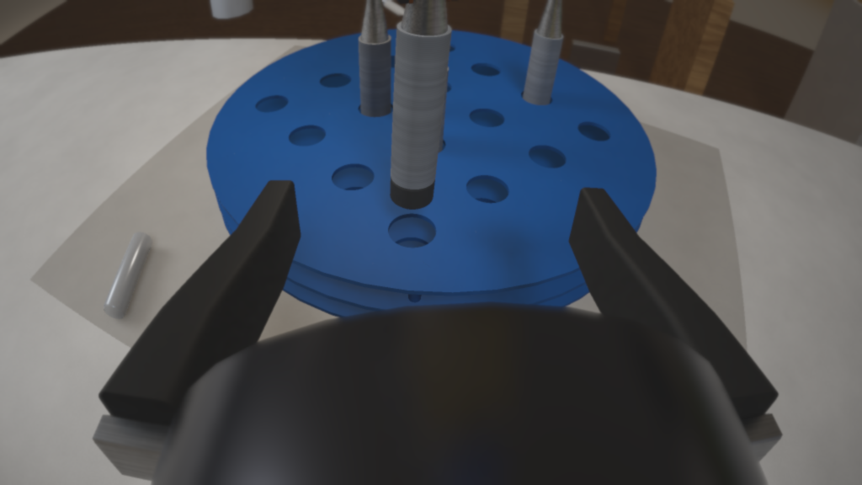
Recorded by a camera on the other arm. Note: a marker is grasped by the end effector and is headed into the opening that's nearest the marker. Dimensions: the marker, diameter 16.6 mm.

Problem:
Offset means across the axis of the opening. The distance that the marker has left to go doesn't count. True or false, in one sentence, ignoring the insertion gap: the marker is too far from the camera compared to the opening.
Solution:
True, it is too far from the camera.
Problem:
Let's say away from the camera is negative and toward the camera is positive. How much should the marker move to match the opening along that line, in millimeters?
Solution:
+2 mm
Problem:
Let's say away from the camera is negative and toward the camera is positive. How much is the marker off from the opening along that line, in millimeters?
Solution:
-2 mm
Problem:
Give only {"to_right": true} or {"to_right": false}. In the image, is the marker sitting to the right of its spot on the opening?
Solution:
{"to_right": false}
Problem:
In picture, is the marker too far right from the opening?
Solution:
No
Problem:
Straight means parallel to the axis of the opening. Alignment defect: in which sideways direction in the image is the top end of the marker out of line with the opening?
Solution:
Right
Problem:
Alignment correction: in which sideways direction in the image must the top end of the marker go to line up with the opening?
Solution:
Left
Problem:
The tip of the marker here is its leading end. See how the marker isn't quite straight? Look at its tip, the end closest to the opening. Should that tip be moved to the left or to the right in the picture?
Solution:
Right
